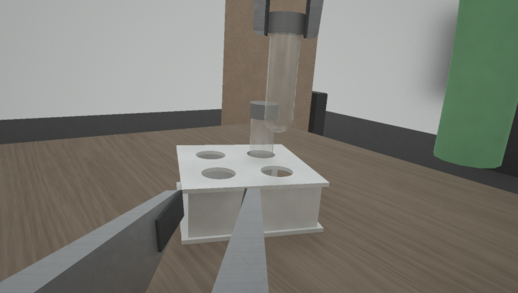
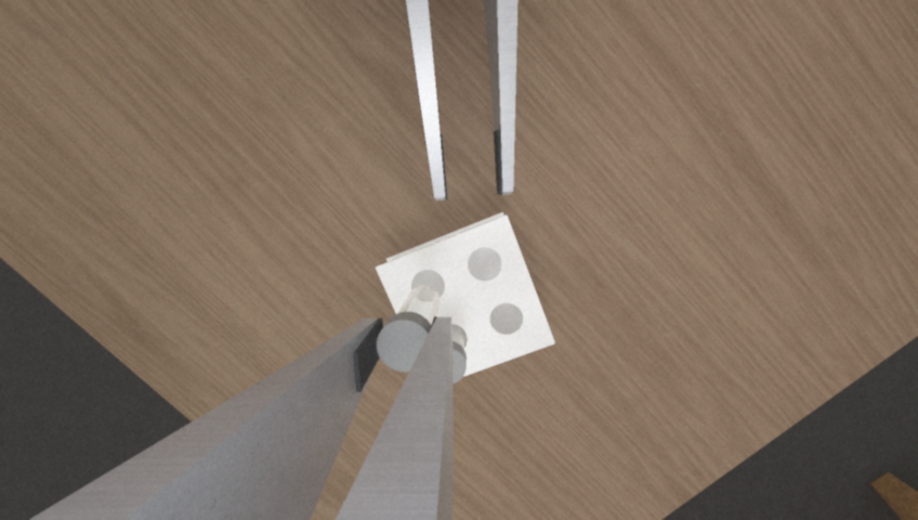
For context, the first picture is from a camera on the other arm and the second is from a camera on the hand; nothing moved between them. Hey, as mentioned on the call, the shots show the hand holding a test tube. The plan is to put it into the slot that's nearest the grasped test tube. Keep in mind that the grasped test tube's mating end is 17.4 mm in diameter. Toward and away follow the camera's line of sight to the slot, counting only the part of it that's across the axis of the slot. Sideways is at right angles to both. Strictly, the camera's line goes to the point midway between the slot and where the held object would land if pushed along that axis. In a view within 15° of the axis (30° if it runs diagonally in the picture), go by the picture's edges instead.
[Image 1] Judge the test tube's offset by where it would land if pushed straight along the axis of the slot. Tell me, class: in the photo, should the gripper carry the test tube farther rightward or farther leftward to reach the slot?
It should carry it farther rightward.
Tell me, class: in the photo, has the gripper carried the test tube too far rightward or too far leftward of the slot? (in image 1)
It has carried it too far leftward.
